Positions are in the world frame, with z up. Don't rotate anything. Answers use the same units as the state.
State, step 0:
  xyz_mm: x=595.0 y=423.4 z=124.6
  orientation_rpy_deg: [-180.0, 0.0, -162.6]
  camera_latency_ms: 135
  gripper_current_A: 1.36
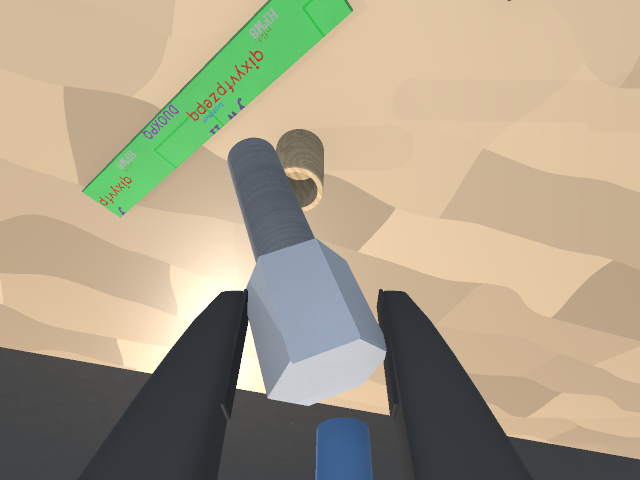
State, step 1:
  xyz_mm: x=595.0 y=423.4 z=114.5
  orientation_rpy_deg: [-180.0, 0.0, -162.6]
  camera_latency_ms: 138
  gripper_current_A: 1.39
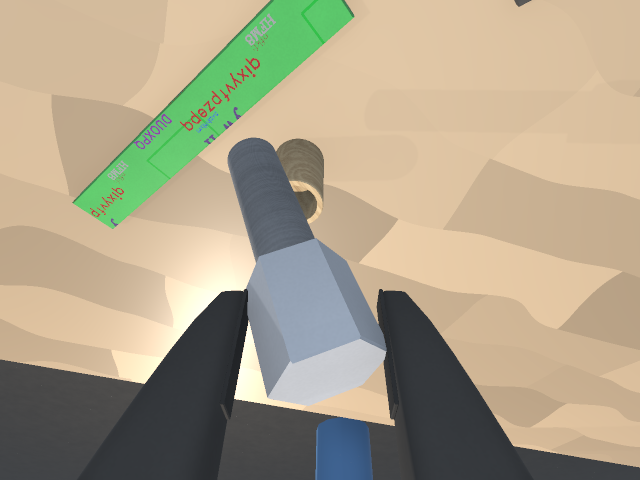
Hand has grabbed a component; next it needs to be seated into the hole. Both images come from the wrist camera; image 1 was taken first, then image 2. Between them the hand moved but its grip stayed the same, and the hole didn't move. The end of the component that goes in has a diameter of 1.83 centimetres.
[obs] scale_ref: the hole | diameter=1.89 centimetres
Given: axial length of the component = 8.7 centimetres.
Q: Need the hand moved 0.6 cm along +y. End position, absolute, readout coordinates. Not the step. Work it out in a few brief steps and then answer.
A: Now at x=595.0 y=423.4 z=114.5
Move by x=0.0 y=6.0 z=0.0
x: 595.0 + 0.0 = 595.0
y: 423.4 + 6.0 = 429.4
z: 114.5 + 0.0 = 114.5
So: x=595.0 y=429.4 z=114.5
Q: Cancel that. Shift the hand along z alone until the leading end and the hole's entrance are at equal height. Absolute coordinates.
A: x=595.0 y=423.4 z=111.3
